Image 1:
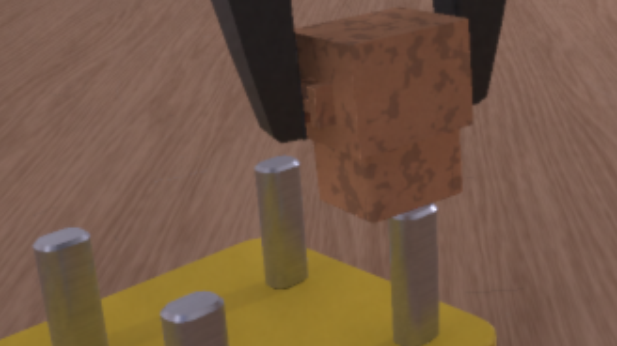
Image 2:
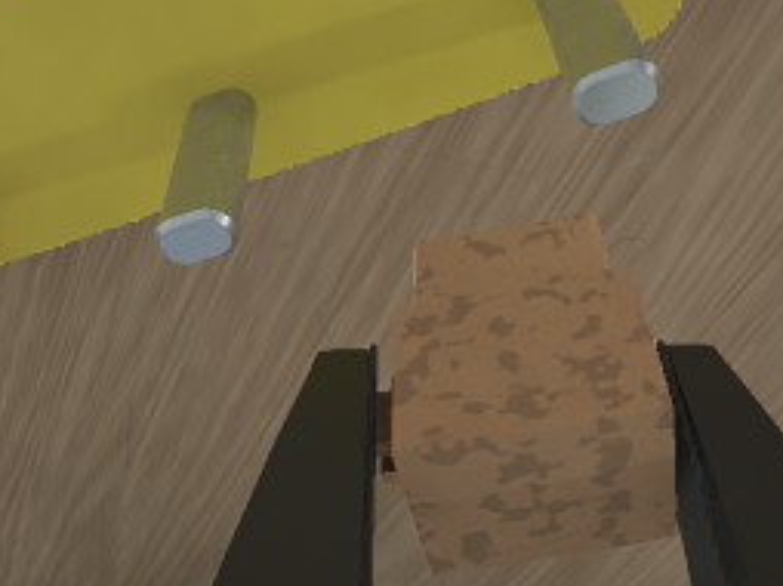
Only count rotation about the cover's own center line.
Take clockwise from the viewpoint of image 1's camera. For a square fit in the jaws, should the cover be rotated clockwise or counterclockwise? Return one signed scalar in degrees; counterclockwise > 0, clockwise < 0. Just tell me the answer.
-12
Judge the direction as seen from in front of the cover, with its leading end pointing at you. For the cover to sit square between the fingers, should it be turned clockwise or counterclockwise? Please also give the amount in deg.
counterclockwise, 12°
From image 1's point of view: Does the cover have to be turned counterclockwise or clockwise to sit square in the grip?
clockwise
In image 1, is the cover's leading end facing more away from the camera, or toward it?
away
